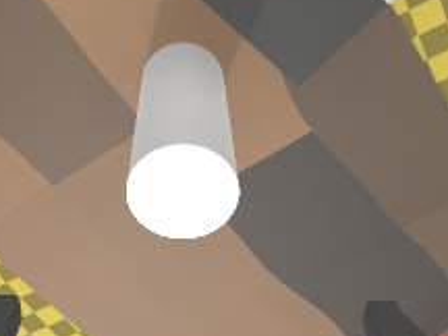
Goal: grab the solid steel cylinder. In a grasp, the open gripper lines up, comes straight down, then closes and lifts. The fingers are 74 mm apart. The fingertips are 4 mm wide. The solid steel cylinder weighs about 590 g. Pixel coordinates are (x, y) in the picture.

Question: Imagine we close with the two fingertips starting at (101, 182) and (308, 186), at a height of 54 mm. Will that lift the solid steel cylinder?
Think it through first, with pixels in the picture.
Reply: Way in: clear.
The fingers overlap it by 31 mm from their tips.
They only catch its edge, so the first finger pushes it aside.
Answer: No.
